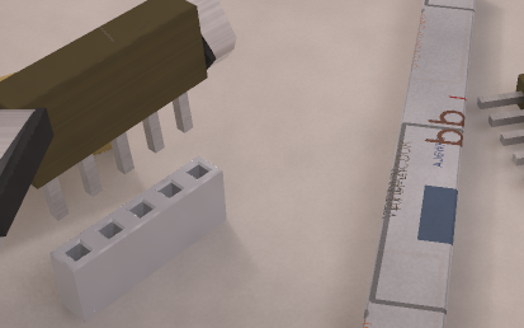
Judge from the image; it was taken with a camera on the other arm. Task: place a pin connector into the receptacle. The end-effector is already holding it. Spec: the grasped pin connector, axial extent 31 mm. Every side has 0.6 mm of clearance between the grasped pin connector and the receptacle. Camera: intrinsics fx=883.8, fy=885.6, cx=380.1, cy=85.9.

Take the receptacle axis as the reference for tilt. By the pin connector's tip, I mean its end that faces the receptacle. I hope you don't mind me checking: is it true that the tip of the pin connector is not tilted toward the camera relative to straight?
Yes
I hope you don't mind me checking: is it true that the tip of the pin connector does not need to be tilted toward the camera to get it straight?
No
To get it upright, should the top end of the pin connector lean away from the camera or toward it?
away
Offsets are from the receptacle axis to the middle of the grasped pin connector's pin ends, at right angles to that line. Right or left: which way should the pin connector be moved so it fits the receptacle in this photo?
right
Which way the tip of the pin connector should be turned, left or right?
It should be turned to the left.
